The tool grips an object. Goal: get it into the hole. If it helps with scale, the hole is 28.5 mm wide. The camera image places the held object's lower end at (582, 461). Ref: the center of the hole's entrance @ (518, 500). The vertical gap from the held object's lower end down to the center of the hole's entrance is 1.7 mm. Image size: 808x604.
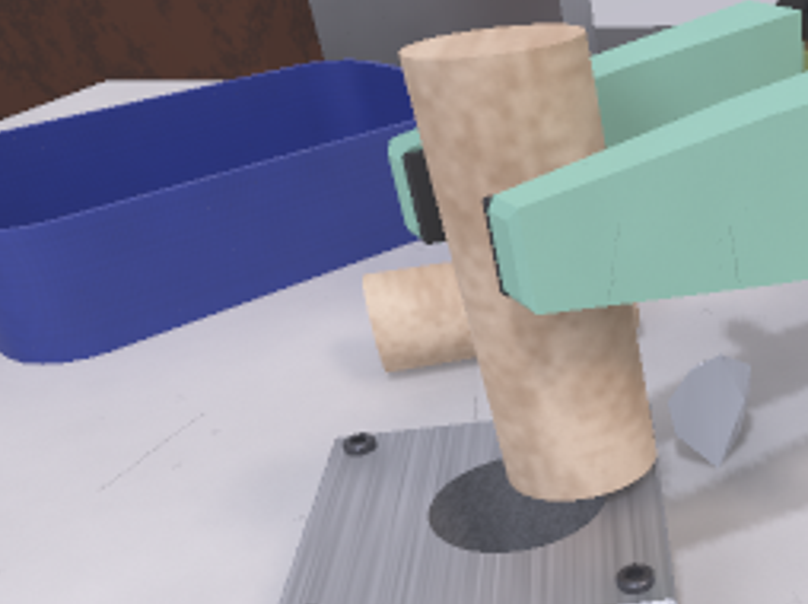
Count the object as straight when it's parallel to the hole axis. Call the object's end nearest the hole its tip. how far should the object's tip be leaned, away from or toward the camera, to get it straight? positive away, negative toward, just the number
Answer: +2.9°

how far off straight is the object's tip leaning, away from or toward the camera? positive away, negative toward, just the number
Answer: -2.9°

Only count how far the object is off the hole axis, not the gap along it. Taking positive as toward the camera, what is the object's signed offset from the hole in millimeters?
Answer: -5.7 mm

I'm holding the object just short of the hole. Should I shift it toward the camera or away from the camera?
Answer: I should shift it toward the camera.

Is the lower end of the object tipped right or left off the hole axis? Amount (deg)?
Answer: Right, 1.9°

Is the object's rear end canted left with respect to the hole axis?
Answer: Yes

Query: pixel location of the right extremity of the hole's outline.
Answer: (606, 484)

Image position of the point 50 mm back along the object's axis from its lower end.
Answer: (517, 156)

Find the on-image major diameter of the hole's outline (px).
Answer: 181 px

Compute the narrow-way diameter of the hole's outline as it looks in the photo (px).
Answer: 94 px

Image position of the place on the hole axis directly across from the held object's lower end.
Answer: (516, 491)

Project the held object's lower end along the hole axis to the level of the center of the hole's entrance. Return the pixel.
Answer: (584, 470)
